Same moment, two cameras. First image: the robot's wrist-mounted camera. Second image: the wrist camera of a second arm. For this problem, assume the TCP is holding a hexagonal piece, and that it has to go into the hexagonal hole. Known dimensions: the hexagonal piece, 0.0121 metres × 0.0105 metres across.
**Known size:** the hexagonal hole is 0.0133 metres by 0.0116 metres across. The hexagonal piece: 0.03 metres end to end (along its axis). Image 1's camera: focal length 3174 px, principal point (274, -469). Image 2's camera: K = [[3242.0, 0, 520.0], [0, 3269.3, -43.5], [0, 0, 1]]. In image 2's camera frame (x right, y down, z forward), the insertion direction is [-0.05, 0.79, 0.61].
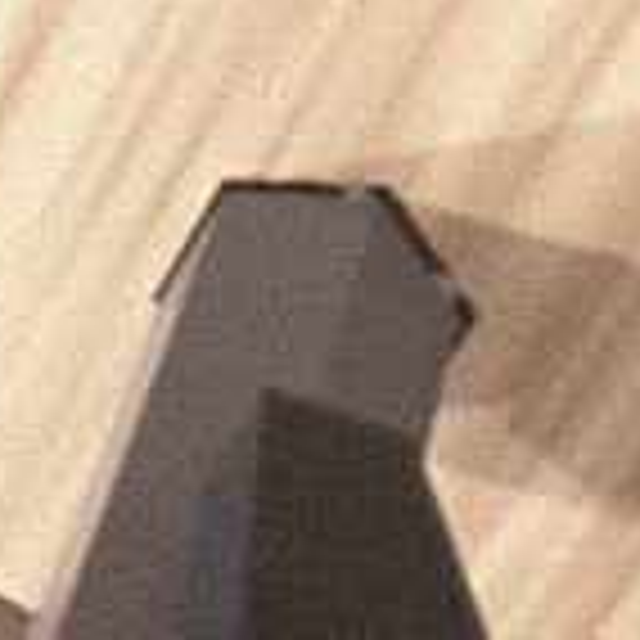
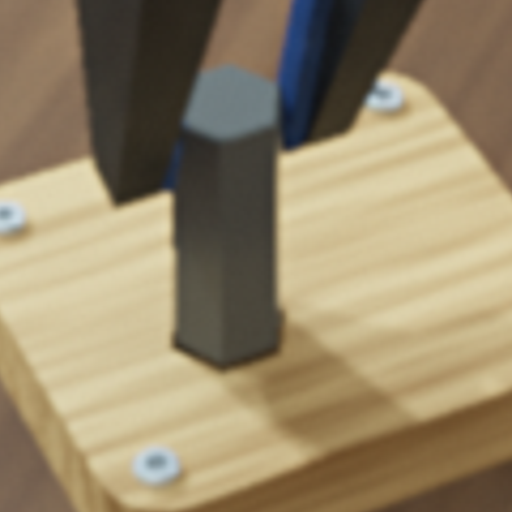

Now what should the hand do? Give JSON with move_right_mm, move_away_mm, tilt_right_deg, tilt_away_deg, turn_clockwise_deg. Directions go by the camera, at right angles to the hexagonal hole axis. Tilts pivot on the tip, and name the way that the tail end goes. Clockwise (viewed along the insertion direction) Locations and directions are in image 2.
{"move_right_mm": 0.0, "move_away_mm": -0.2, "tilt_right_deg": 0, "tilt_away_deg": 0, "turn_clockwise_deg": 0}

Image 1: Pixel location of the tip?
(309, 305)

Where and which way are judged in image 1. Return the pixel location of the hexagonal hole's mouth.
(314, 307)

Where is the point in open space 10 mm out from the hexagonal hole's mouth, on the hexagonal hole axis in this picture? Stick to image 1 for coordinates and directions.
(268, 459)

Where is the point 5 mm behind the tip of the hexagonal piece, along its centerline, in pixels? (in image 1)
(286, 378)

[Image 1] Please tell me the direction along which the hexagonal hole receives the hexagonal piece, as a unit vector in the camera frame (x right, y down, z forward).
[0.18, -0.34, 0.92]

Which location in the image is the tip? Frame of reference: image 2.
(227, 325)

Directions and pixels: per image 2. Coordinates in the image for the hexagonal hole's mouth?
(228, 328)

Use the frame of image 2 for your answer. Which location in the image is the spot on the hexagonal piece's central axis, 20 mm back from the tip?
(226, 179)

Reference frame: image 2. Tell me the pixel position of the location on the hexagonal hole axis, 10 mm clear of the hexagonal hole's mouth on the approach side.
(227, 257)

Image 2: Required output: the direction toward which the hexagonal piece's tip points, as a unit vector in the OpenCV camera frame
[-0.05, 0.79, 0.61]

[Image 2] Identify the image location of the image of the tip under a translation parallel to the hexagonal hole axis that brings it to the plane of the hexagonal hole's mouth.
(227, 326)

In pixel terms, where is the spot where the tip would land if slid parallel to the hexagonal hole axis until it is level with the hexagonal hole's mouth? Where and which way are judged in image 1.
(310, 303)
